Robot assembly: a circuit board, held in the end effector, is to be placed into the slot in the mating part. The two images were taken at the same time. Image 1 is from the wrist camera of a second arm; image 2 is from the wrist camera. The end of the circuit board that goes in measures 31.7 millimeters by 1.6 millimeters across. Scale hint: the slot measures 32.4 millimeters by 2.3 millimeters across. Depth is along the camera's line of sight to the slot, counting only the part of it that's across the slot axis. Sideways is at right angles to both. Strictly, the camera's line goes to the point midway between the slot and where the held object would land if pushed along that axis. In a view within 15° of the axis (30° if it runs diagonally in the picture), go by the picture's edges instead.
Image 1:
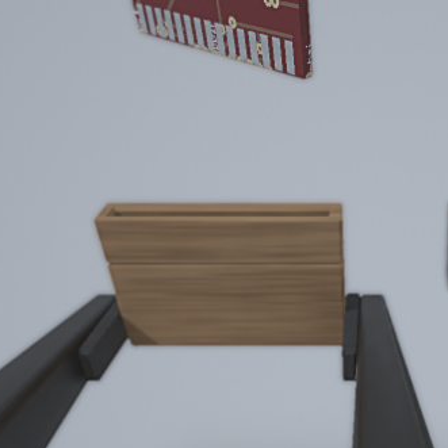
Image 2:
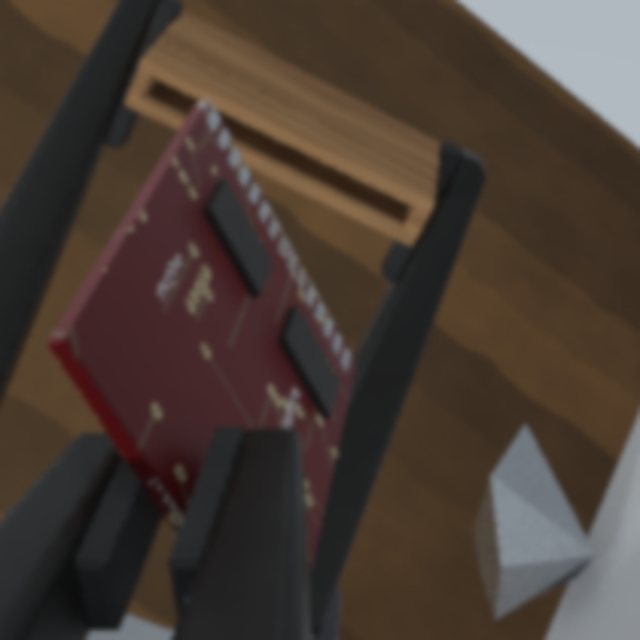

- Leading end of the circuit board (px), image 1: (218, 53)
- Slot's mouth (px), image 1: (220, 211)
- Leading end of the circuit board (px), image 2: (280, 241)
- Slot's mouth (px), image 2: (282, 154)
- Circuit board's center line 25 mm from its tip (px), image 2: (237, 356)
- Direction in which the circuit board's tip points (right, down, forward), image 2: [0.02, -0.55, 0.83]
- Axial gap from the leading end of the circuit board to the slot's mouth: 22.4 mm
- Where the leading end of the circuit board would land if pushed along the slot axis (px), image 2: (305, 171)
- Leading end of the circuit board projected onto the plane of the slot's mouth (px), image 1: (241, 213)
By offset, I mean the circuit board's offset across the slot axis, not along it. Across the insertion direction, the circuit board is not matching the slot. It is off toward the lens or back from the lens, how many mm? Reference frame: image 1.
Toward the lens, 1.4 mm.
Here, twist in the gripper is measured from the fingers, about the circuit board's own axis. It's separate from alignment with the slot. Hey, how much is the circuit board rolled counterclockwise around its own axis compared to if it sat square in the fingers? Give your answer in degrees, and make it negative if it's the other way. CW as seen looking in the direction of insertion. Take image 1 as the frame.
+22.4
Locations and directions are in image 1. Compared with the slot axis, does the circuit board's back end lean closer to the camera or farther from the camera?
Closer
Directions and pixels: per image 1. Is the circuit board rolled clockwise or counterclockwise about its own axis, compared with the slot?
Clockwise
